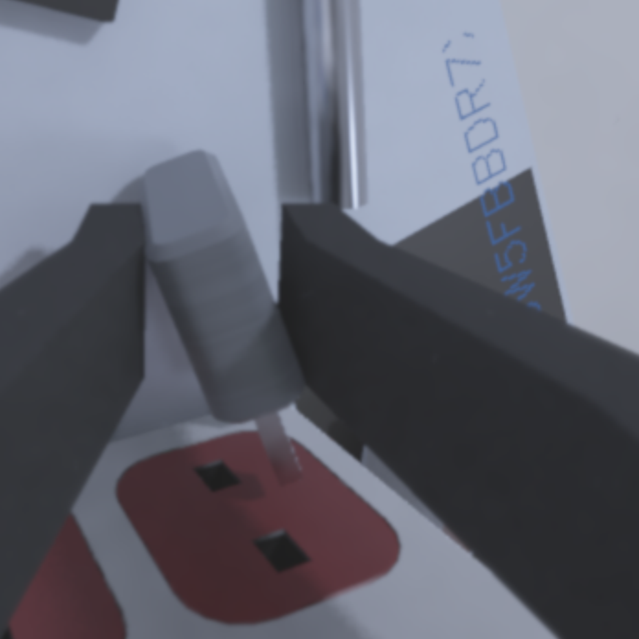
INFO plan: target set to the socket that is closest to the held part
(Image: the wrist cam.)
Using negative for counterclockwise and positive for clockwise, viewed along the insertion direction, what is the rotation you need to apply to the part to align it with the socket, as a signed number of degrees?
-20°
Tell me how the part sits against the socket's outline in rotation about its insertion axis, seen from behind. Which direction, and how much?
Clockwise, 20 degrees
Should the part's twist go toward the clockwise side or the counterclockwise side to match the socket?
counterclockwise
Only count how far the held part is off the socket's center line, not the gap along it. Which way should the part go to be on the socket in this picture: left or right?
left
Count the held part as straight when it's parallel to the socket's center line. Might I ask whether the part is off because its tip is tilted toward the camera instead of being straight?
No
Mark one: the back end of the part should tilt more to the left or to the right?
right
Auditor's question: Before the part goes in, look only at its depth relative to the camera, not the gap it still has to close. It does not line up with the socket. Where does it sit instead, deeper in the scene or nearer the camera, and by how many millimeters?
Deeper in the scene, 14.2 mm
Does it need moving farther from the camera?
No.
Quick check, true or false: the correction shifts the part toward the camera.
True
